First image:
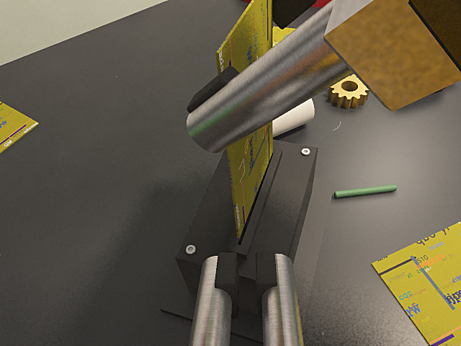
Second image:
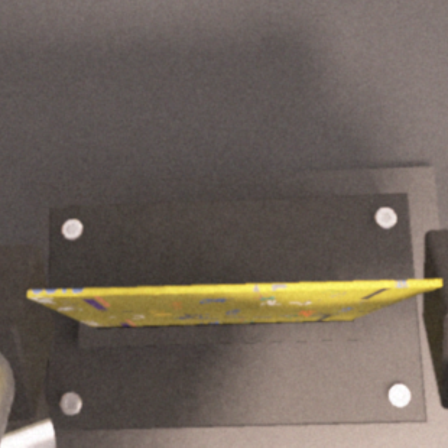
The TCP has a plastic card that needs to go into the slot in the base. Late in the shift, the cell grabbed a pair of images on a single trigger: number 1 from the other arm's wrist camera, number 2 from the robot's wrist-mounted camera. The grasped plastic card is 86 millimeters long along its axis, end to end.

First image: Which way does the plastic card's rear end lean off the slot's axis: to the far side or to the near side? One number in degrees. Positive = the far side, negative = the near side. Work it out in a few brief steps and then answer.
If it were straight, the plastic card would be seen about 36° from end-on
It's seen about 41° from end-on
Its rear end leans 41 - 36 = 5° to the far side, so its tip points to the near side
Answer: 5
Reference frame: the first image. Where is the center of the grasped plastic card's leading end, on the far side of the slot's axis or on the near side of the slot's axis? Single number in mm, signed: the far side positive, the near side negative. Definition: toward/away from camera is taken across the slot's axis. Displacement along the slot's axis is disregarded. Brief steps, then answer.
Tip at (256, 191), slot at (257, 194)
Gap along the axis ≈ 3.3 mm
Pushed straight in, it lands at (256, 195)
Its miss has a component of 0.1 px to the near side
Scale that way ≈ 1.74 px/mm
Offset = 0.1 / 1.74 = 0.1 mm
Answer: -0.1
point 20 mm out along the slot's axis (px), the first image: (255, 168)
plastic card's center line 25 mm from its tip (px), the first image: (254, 152)
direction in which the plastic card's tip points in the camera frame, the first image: [0.07, 0.68, 0.73]
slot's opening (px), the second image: (223, 321)
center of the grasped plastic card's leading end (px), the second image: (222, 321)
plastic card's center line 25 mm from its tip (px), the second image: (225, 314)
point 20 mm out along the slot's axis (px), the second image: (217, 319)
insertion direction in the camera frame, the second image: [0.08, 0.29, 0.95]
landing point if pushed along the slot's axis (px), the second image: (223, 321)
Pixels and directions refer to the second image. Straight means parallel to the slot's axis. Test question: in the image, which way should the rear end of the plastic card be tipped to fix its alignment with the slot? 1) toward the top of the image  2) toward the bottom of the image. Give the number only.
2
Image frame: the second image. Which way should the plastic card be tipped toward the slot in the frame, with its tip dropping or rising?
rising
